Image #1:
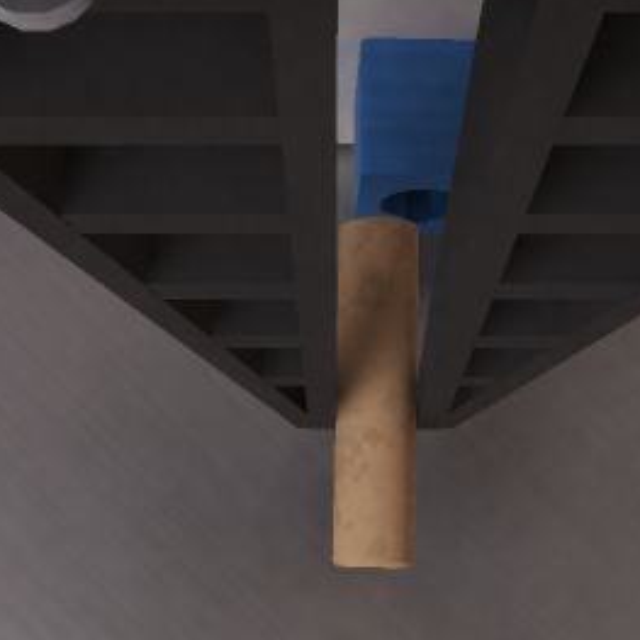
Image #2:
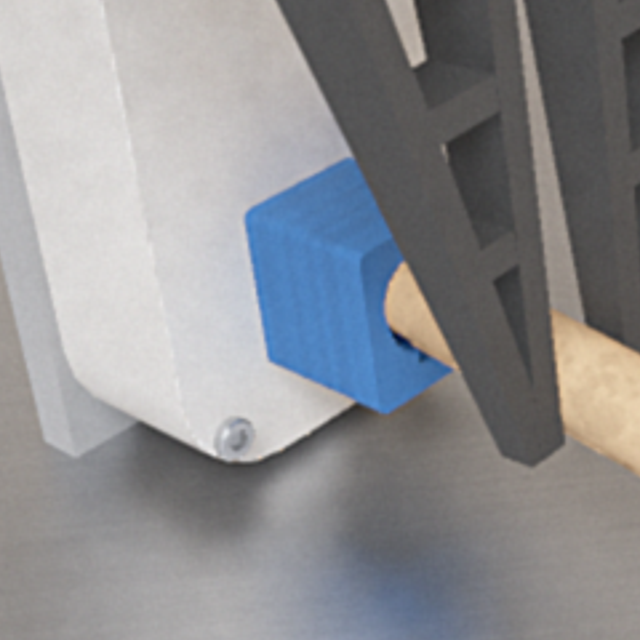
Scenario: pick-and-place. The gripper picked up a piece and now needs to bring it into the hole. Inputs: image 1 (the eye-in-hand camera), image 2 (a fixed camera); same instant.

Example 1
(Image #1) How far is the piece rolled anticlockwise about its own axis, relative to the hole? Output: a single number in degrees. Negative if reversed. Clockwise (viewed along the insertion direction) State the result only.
+2
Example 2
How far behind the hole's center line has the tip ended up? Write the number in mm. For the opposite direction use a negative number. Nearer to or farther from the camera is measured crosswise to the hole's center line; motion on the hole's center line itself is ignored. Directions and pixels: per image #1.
-7
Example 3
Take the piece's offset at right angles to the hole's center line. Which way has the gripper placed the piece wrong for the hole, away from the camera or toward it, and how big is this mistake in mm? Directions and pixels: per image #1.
Toward the camera, 7 mm.
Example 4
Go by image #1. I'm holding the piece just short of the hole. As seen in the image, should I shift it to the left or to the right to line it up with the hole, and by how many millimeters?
To the right, 5 mm
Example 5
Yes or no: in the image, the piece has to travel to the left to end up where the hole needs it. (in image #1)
No
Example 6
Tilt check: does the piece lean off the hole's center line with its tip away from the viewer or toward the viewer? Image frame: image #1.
Toward
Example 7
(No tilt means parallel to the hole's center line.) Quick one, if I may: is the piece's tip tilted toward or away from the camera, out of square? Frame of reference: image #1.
Toward
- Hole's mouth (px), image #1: x=421, y=206
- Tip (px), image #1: x=379, y=225
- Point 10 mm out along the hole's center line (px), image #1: x=422, y=281
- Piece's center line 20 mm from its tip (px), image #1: x=376, y=390
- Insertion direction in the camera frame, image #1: [0.01, -0.98, 0.22]
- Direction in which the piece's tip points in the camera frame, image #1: [0.02, -1.00, 0.08]
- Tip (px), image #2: x=415, y=287
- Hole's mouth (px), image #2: x=425, y=305
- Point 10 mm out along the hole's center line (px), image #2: x=494, y=333
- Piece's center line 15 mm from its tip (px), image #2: x=525, y=349
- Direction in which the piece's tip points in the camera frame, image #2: [-0.75, -0.40, 0.53]
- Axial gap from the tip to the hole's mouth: 5 mm
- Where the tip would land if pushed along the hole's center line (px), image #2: x=379, y=273
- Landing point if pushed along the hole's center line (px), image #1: x=379, y=184
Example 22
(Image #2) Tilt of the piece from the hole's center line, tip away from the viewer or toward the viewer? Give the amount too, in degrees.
Toward, 4°
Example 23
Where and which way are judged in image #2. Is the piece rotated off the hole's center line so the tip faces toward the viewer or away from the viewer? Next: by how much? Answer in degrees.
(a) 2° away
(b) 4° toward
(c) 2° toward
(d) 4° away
b
